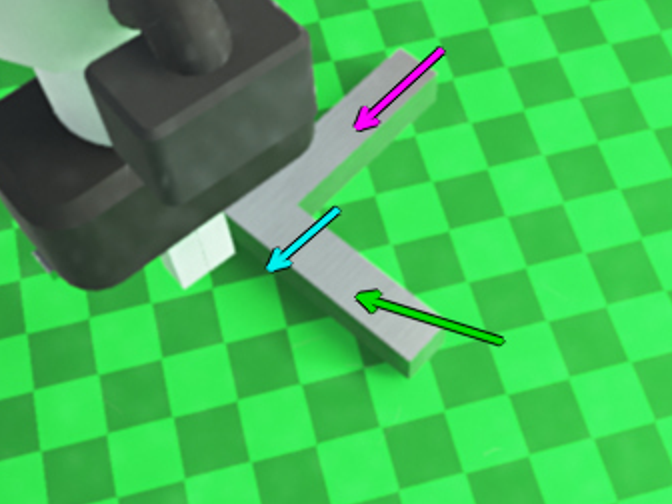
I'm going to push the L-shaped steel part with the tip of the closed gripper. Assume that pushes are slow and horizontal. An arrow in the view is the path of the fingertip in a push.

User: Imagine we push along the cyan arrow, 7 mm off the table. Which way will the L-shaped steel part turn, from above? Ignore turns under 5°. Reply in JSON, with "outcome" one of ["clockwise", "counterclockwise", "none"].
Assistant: {"outcome": "none"}
